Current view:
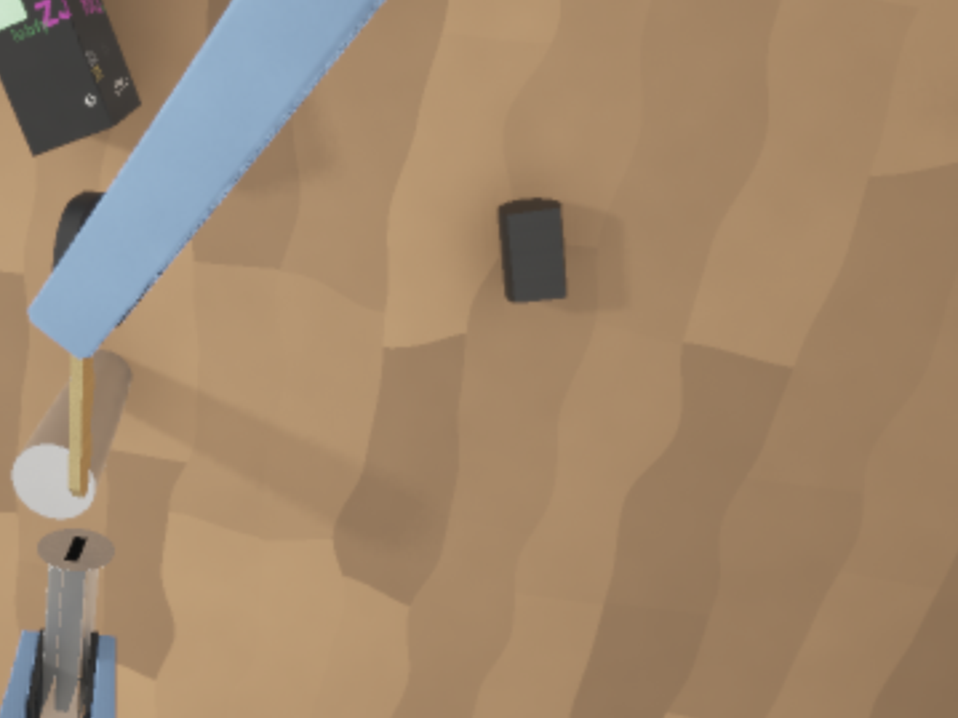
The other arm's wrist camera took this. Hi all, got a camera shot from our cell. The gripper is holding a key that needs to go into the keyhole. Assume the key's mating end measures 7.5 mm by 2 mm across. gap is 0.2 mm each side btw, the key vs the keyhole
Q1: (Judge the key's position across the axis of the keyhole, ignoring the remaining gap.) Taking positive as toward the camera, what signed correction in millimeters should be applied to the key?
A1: -3.8 mm
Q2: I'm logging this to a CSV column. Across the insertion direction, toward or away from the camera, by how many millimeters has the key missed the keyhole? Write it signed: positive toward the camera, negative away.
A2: 3.8
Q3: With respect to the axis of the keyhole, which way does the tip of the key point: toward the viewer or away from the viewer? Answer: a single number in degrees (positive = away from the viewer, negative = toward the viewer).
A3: 6
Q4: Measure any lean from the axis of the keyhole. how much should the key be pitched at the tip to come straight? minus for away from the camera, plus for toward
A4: +6°
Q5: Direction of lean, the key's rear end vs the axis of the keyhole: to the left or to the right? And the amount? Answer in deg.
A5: 2 deg left
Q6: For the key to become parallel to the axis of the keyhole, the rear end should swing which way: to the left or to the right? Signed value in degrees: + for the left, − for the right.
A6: -2
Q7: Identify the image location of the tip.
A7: [80, 493]
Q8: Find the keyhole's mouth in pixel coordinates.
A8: [76, 549]
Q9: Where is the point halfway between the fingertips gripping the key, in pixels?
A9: [78, 321]
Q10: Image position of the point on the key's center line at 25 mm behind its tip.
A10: [83, 352]
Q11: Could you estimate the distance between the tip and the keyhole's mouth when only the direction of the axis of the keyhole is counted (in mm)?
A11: 12.1
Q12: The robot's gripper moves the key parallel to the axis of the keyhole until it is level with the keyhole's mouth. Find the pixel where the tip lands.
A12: [76, 561]
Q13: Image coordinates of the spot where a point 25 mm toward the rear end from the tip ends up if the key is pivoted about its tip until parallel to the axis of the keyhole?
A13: [90, 347]
